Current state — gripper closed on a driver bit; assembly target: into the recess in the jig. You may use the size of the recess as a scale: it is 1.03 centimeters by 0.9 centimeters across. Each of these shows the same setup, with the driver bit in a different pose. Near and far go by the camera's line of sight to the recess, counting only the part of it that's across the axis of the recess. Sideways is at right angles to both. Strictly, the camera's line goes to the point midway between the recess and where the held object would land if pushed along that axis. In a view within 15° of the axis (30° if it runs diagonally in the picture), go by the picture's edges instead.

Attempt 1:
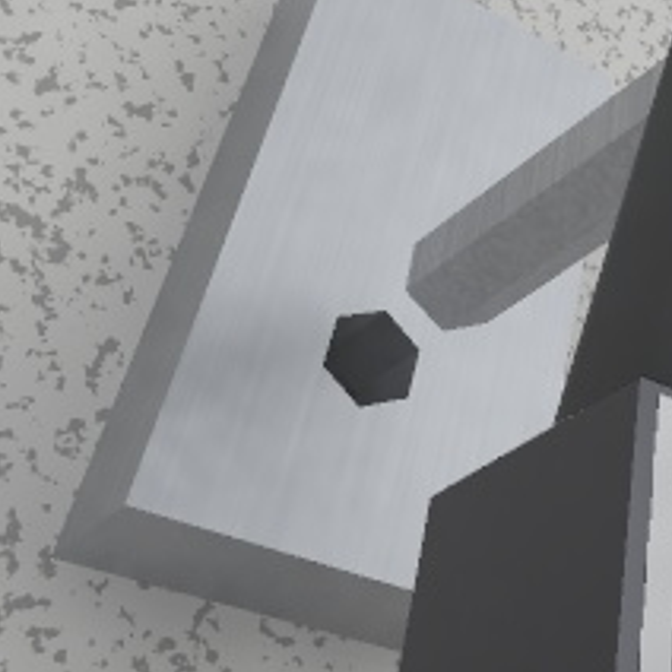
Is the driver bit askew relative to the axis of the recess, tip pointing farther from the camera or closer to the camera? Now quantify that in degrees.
closer, 2 degrees

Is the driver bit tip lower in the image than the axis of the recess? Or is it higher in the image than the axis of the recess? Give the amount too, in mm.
higher, 1.5 mm

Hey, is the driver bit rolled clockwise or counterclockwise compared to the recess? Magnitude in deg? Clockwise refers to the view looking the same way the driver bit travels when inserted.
counterclockwise, 2 degrees

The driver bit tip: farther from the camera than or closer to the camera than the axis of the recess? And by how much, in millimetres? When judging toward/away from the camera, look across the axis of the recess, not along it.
farther, 1.6 mm
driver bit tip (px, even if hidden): (447, 286)
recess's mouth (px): (372, 357)

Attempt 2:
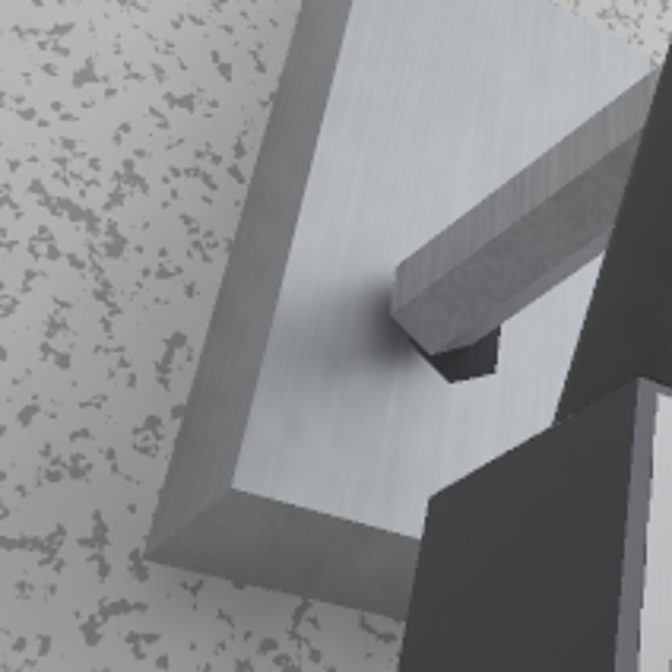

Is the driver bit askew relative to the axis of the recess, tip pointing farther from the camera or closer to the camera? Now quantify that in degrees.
closer, 2 degrees

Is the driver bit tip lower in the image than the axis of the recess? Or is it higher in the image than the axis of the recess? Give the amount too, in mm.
higher, 3.2 mm

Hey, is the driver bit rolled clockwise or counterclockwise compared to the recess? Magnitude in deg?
counterclockwise, 3 degrees

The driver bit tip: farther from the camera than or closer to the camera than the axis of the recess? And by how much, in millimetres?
closer, 1.6 mm
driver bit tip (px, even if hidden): (430, 308)
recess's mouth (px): (456, 333)

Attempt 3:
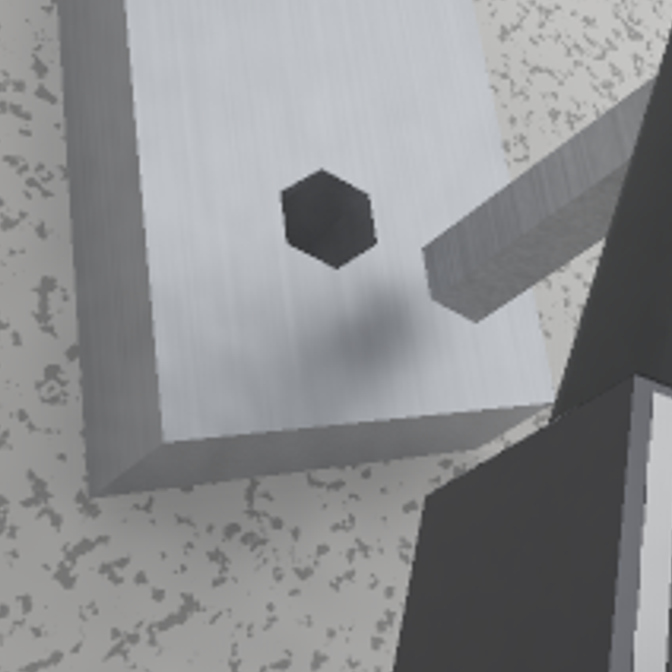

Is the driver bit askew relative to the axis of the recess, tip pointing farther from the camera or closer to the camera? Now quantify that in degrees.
0 degrees

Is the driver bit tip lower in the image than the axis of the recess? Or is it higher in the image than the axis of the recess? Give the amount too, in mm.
lower, 11.9 mm

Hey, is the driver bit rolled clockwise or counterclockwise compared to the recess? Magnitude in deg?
0 degrees

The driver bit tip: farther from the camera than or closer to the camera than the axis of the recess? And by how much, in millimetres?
farther, 2.4 mm
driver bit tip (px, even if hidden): (463, 275)
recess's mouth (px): (329, 218)

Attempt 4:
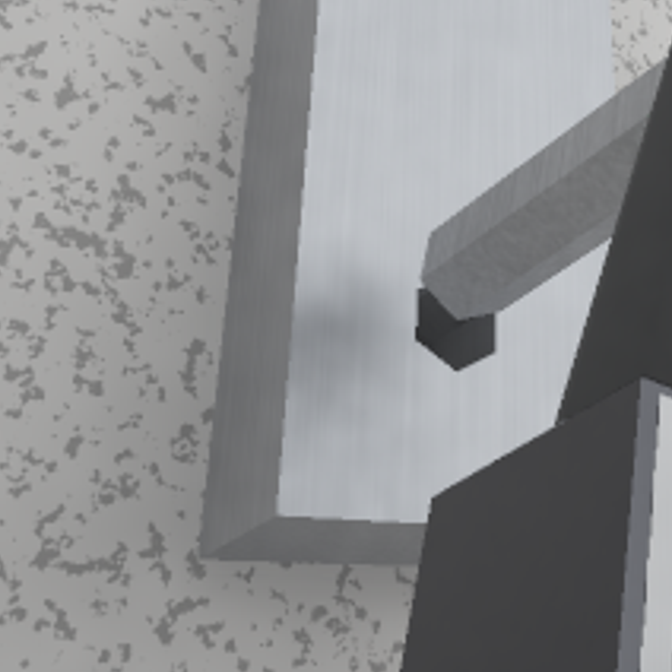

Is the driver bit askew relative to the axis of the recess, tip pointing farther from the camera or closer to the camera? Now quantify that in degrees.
closer, 1 degree

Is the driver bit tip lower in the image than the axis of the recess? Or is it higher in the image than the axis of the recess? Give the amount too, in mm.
higher, 3.5 mm

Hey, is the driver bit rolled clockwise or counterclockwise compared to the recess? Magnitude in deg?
clockwise, 11 degrees

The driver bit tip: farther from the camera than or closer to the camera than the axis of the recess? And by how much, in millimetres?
closer, 3.4 mm
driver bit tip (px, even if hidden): (461, 275)
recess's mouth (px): (457, 321)

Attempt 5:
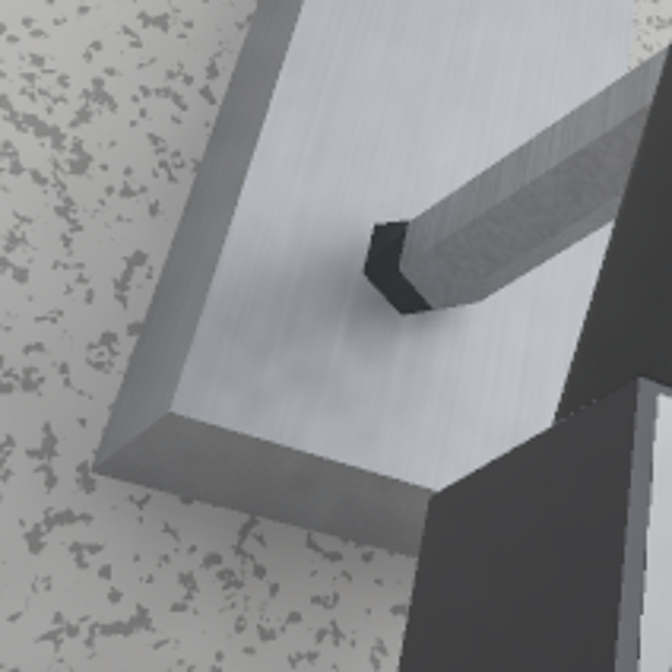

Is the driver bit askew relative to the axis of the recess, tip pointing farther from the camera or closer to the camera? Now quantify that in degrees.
closer, 1 degree

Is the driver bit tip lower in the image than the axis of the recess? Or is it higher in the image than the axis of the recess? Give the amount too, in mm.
lower, 1.5 mm

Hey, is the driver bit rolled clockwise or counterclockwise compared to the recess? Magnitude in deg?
0 degrees

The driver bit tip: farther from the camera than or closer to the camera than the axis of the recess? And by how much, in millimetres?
farther, 1.5 mm
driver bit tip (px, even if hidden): (440, 265)
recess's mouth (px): (412, 265)
